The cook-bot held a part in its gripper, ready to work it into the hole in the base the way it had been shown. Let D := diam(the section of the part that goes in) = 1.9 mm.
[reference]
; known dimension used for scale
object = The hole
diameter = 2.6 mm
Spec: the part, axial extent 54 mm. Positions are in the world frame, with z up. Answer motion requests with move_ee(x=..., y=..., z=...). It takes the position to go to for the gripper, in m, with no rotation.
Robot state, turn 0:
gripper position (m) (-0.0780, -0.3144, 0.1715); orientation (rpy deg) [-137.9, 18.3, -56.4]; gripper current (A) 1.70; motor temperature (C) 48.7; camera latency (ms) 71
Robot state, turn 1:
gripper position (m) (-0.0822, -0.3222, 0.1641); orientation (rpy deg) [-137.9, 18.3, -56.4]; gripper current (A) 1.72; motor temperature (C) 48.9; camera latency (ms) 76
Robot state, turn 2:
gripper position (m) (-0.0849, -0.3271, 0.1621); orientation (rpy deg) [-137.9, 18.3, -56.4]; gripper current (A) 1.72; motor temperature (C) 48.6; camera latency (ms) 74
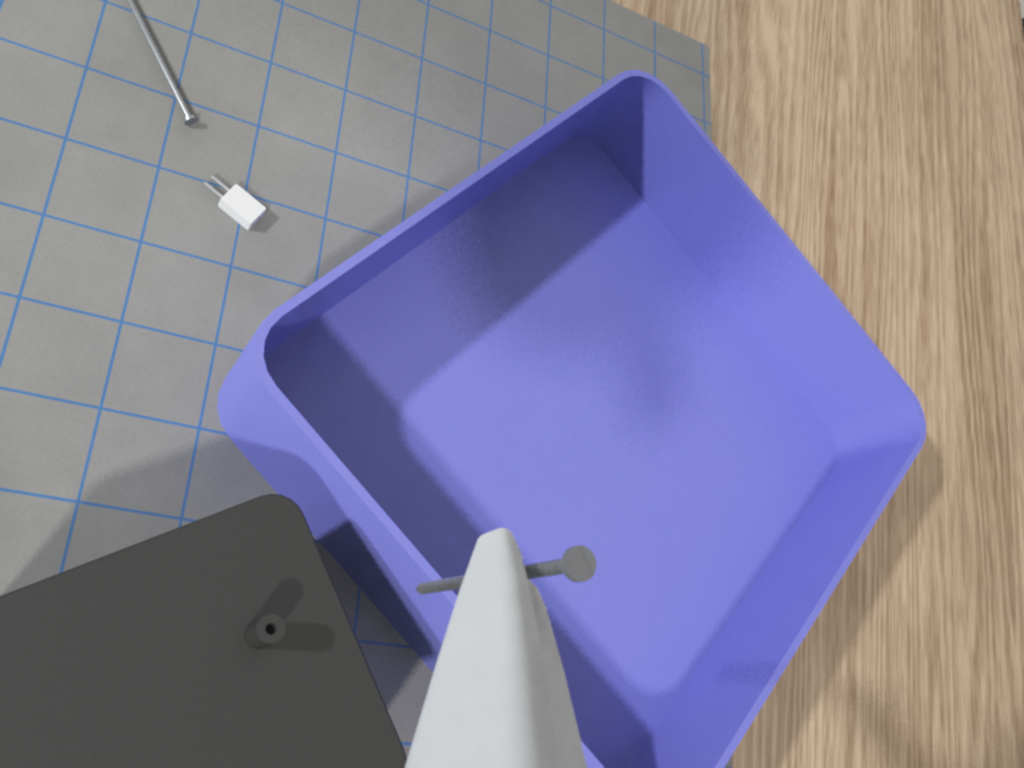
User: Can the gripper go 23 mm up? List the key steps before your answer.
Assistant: Now at (-0.0849, -0.3271, 0.1621)
Move by (0.0000, 0.0000, 0.0230)
x: -0.0849 + 0.0000 = -0.0849
y: -0.3271 + 0.0000 = -0.3271
z: 0.1621 + 0.0230 = 0.1851
Answer: move_ee(x=-0.0849, y=-0.3271, z=0.1851)
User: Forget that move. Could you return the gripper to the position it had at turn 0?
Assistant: move_ee(x=-0.0780, y=-0.3144, z=0.1715)
